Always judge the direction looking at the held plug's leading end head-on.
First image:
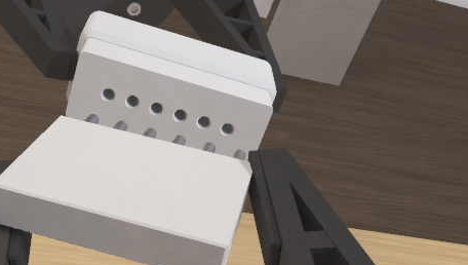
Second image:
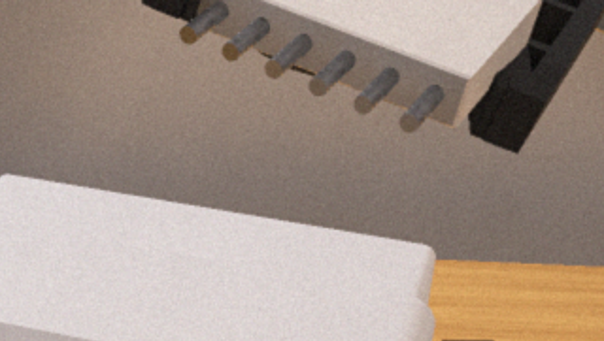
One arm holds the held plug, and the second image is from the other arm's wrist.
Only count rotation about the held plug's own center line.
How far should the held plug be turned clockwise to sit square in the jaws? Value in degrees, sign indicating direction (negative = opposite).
10
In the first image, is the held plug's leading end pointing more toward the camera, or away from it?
away
